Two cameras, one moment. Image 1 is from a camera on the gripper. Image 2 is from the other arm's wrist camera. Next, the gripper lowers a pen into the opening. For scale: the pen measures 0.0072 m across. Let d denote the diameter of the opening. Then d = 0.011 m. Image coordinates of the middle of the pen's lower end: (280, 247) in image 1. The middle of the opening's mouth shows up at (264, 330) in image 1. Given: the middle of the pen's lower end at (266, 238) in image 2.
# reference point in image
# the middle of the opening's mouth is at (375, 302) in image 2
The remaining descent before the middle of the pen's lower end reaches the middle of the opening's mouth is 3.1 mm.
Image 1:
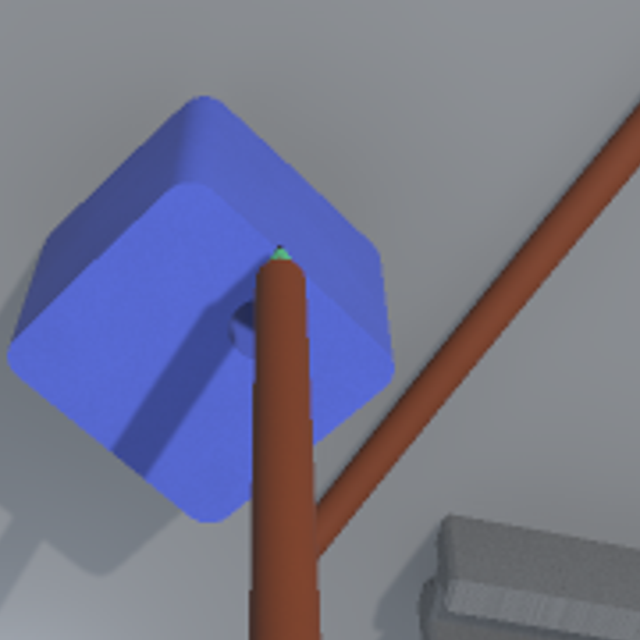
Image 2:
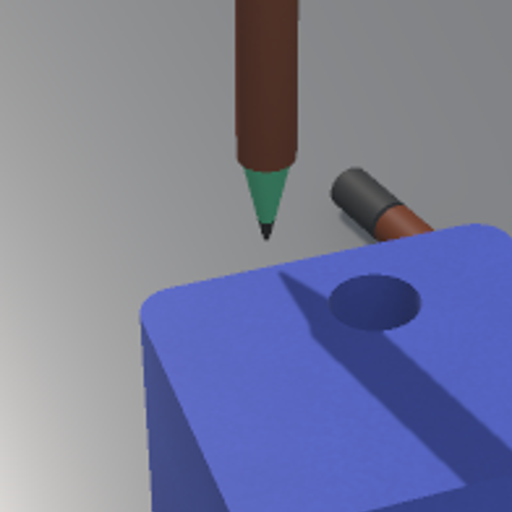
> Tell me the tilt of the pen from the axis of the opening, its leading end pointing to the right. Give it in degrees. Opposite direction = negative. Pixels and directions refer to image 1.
-1

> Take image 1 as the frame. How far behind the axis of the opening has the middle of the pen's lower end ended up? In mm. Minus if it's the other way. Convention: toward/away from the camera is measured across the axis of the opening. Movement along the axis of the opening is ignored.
-15.4

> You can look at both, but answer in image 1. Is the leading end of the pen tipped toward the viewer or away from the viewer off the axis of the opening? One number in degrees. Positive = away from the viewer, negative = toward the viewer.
-1

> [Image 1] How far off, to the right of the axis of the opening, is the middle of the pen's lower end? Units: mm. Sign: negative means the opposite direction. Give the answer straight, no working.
2.1

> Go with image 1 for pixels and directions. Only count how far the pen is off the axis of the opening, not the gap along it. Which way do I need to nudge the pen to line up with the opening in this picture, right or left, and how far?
Left, 2.1 mm
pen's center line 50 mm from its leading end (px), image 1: (282, 411)
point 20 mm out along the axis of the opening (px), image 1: (262, 389)
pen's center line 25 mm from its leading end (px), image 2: (266, 61)
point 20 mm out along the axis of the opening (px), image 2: (376, 161)
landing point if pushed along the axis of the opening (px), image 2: (266, 259)
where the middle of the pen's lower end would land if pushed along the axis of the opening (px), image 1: (280, 239)
